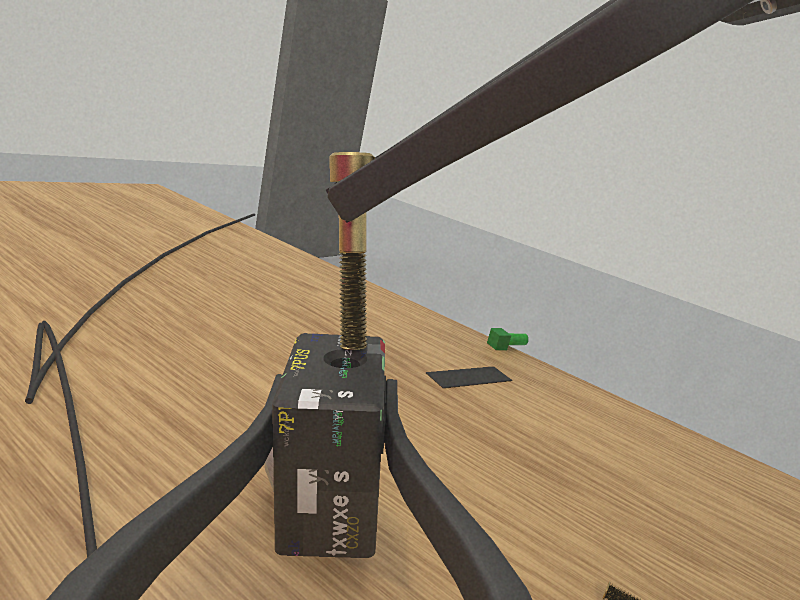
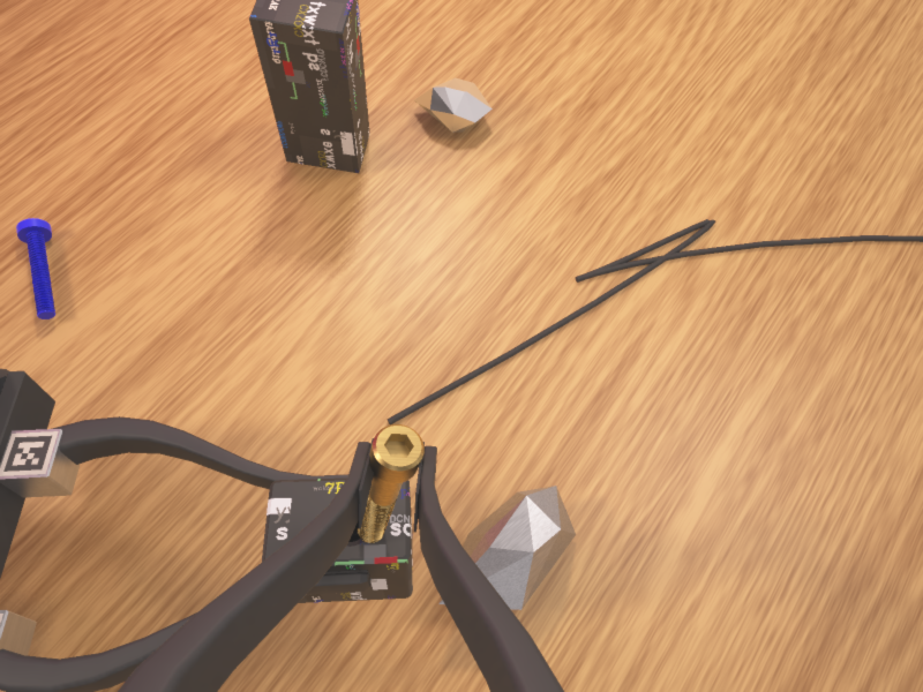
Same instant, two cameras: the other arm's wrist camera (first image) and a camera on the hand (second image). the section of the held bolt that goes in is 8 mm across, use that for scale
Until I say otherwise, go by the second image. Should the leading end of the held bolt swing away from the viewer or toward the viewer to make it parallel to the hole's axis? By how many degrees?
0°
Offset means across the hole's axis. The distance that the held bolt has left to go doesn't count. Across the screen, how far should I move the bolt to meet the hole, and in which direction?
5.3 mm to the left
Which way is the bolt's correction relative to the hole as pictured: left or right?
Left
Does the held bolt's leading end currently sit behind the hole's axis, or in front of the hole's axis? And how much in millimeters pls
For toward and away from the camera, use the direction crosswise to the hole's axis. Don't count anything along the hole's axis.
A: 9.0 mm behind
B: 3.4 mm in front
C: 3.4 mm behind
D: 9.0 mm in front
B
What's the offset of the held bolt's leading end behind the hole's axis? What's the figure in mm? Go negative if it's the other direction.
-3.4
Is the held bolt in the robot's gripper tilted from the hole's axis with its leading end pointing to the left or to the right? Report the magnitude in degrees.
left, 11°
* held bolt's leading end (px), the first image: (353, 347)
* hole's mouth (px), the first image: (345, 358)
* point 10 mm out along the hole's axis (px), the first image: (346, 325)
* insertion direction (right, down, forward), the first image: [-0.06, 0.94, 0.34]
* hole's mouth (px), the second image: (351, 526)
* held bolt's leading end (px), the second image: (371, 530)
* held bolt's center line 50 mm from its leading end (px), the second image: (396, 454)
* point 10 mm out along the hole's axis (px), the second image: (348, 514)
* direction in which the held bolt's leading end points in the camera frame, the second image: [-0.23, 0.58, 0.78]
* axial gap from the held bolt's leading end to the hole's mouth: 0.8 mm
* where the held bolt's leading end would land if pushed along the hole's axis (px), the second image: (371, 531)
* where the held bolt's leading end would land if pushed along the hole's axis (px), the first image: (353, 349)
